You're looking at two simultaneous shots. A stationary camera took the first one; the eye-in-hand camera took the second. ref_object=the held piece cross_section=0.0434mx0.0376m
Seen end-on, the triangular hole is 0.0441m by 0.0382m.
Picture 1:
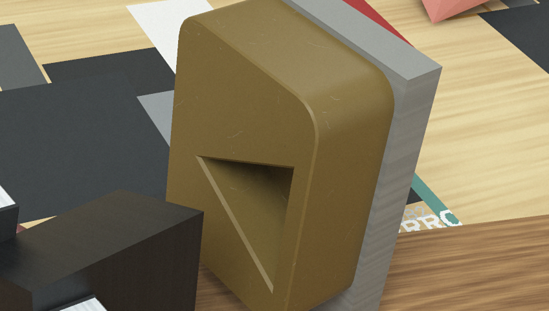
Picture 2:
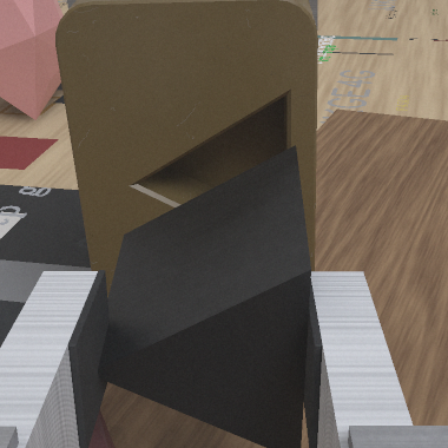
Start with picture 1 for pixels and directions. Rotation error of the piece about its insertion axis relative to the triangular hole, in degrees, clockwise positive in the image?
+2
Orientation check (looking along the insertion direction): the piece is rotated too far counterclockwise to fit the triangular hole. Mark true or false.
False
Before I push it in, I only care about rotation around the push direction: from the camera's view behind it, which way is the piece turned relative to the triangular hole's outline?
Clockwise
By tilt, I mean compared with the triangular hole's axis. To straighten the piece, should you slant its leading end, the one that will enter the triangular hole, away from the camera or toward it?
away
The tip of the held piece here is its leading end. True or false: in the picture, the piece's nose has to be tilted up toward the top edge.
False
